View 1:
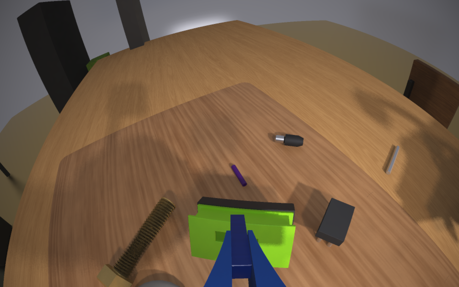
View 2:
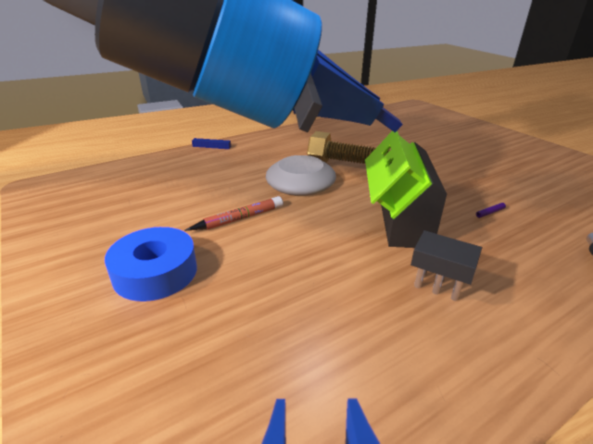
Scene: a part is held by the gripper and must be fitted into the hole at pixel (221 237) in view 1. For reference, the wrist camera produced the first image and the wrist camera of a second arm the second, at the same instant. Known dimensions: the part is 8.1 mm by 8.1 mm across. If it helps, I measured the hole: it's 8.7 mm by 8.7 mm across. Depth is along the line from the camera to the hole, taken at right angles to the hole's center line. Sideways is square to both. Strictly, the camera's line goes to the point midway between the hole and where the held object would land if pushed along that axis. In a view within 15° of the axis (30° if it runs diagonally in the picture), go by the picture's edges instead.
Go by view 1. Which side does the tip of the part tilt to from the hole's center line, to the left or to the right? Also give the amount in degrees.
12 degrees left
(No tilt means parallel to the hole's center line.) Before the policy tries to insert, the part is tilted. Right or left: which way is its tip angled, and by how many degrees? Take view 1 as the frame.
Left, 12 degrees
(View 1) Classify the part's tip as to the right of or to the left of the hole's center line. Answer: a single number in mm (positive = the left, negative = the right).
-5.0
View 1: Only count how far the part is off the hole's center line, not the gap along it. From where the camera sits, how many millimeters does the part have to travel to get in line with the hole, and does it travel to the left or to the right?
5.0 mm, to the left
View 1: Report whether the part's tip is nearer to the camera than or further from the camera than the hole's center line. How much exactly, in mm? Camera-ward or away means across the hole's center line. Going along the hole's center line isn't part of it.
25.6 mm nearer
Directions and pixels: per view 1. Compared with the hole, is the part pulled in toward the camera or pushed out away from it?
Pulled in
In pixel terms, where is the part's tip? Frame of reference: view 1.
(237,220)
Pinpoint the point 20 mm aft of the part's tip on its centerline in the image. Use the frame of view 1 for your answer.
(238,238)
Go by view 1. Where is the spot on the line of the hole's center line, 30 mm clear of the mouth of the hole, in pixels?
(208,263)
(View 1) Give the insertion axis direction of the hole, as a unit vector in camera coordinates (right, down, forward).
[0.21, -0.13, 0.97]
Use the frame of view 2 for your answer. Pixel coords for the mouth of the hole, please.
(386,151)
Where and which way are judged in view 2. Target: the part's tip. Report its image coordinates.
(397,126)
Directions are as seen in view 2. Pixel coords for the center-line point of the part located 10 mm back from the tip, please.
(388,119)
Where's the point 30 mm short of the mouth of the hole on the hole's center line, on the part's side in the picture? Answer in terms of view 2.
(357,129)
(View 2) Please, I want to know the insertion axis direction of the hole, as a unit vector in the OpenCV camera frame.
[0.80, 0.53, 0.26]
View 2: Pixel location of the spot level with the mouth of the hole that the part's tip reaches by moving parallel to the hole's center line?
(409,135)
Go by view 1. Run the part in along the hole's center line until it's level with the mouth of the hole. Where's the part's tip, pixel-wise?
(240,211)
